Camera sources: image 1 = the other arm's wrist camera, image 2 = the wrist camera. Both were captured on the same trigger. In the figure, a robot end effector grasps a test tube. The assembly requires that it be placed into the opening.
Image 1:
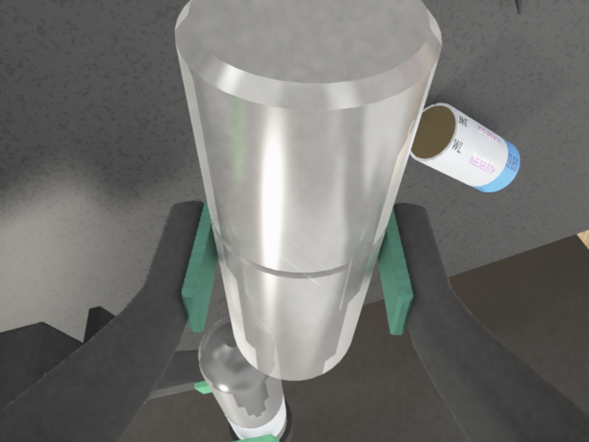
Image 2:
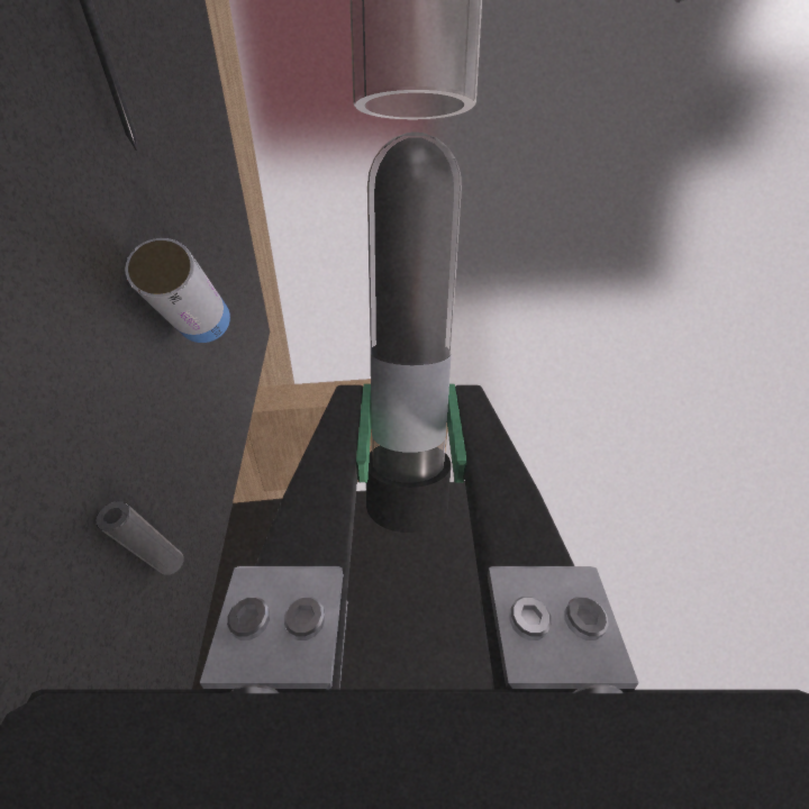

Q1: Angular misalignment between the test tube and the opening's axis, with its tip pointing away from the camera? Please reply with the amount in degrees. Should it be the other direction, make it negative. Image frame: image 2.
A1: -3
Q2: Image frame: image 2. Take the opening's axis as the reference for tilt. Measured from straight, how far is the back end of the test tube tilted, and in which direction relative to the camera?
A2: 3°, away from the camera
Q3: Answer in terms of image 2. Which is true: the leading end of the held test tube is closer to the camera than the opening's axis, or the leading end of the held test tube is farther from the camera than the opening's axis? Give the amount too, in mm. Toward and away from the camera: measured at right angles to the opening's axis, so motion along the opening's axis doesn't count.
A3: Closer, 13 mm
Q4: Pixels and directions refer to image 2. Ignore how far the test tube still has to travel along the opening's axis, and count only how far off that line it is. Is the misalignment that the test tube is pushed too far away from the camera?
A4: No
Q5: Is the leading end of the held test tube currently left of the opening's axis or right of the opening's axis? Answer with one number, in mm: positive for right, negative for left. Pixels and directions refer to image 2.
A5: 0
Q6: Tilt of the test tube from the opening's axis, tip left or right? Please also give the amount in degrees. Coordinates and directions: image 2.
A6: Right, 1°
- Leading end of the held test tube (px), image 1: (232, 339)
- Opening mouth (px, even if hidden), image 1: (293, 320)
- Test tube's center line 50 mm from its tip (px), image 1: (254, 401)
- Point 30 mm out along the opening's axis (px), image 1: (291, 369)
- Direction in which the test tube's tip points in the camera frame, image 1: [-0.02, -0.60, -0.80]
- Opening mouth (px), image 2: (414, 106)
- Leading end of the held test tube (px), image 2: (415, 133)
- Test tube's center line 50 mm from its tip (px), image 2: (409, 379)
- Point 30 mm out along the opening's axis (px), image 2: (412, 256)
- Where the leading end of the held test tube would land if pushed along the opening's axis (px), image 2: (415, 88)
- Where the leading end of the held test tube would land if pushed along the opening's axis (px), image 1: (230, 325)
